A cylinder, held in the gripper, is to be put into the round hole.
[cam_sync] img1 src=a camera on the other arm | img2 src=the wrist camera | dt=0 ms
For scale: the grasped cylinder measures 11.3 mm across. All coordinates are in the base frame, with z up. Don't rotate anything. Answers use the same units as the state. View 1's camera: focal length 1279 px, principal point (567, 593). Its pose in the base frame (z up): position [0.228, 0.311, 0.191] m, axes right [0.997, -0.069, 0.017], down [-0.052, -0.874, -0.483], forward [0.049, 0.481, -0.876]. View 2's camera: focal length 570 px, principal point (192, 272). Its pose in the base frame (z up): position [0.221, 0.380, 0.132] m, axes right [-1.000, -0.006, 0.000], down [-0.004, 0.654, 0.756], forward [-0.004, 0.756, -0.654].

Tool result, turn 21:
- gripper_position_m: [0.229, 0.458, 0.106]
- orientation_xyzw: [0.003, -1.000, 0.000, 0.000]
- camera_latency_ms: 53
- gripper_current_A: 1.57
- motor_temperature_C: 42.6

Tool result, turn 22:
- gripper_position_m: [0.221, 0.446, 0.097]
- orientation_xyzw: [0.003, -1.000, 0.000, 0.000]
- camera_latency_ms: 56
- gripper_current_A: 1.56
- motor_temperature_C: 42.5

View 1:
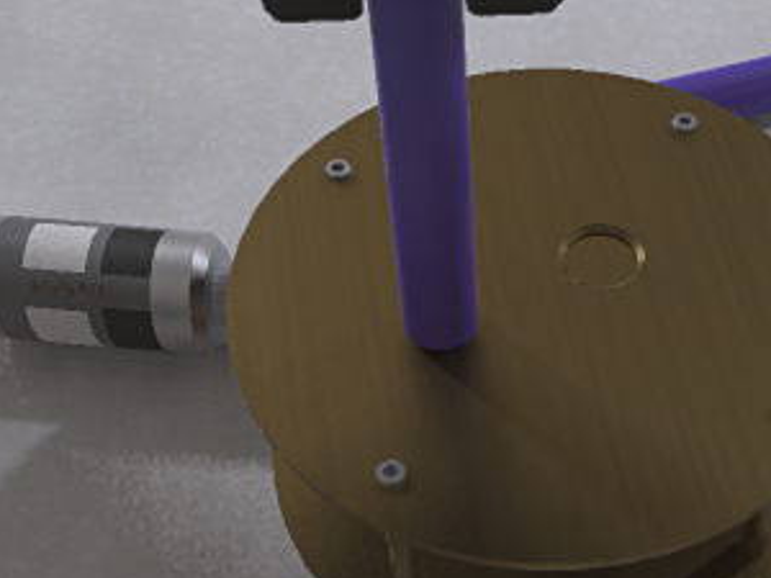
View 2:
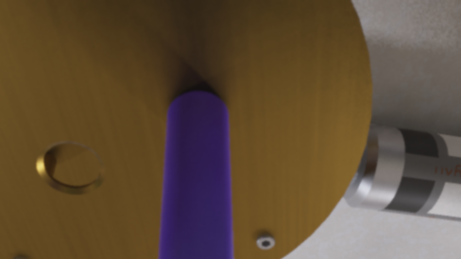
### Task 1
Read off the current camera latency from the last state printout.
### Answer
56 ms
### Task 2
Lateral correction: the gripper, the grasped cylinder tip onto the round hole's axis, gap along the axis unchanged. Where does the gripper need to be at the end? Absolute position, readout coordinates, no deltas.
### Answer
[0.246, 0.459, 0.097]
